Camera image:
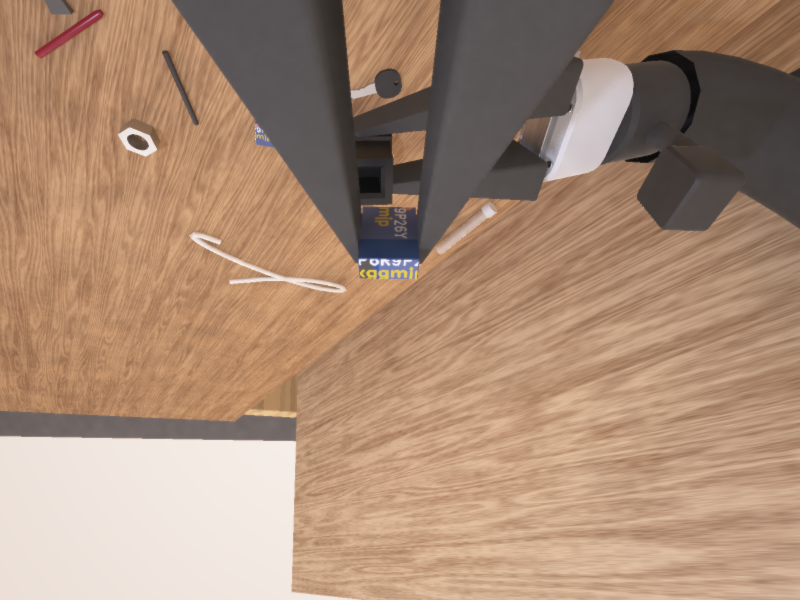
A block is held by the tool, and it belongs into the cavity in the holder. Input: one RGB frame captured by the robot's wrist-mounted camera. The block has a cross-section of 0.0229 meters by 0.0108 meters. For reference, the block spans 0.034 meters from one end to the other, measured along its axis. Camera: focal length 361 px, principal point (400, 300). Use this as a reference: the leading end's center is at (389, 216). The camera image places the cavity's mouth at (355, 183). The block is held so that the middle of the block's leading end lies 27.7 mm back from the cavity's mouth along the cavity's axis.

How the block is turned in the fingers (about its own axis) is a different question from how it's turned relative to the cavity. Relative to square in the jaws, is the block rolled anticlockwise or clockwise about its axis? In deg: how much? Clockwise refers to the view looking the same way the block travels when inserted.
0°
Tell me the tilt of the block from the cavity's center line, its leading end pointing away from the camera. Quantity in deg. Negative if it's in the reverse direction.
-1
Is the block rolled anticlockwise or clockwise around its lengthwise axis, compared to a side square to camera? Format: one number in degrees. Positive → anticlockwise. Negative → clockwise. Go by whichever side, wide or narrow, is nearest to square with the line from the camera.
0
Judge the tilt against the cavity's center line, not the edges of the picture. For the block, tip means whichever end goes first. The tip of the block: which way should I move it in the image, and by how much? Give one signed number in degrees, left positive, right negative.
6°
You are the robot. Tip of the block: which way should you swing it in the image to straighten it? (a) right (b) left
b
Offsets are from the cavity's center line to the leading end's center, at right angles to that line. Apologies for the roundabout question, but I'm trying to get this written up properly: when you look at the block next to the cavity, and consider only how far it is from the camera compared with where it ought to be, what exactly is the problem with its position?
It's too far from the camera
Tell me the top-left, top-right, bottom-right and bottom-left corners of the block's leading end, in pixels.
(362, 206), (415, 207), (414, 227), (364, 226)
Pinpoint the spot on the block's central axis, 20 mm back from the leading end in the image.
(388, 246)
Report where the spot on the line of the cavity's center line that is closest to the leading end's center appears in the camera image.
(357, 215)
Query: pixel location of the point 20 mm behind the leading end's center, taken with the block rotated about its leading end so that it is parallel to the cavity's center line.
(393, 244)
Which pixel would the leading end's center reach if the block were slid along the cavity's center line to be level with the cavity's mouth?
(384, 184)
